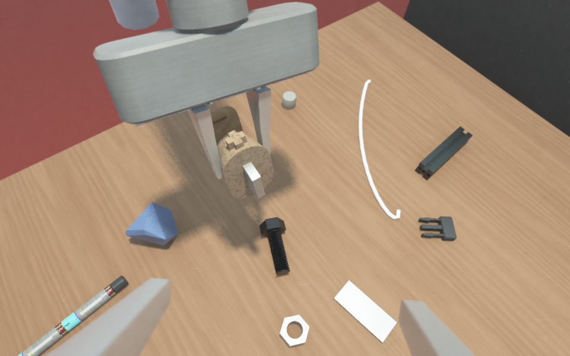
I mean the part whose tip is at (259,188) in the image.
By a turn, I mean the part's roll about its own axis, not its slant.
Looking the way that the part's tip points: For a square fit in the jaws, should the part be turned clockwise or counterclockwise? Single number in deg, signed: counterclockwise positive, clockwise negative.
9

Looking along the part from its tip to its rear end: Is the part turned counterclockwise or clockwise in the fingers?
counterclockwise

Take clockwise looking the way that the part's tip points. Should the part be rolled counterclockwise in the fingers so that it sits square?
yes

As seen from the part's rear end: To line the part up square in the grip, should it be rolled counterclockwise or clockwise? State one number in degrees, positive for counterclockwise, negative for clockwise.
9
